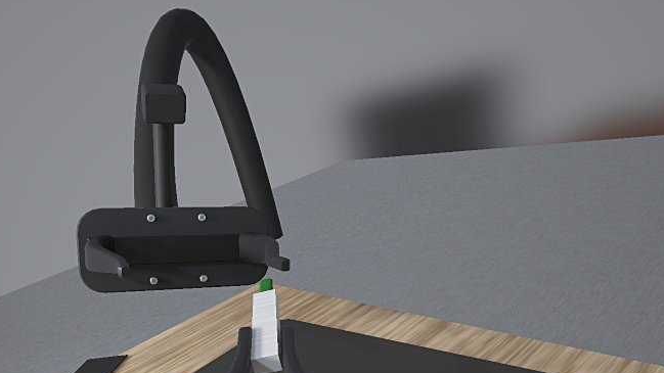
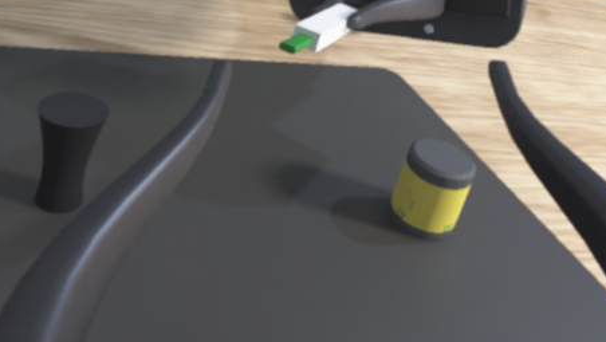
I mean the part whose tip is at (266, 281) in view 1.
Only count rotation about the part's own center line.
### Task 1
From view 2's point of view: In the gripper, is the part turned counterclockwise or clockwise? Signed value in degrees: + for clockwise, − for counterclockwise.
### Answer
14

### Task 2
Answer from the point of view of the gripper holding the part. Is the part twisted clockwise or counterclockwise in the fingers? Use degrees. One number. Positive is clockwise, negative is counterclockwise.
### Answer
-14

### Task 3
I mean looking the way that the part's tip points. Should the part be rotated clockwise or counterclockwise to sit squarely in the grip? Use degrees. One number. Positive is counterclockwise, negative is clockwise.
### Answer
-14

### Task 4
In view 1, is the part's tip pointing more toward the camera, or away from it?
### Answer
Away
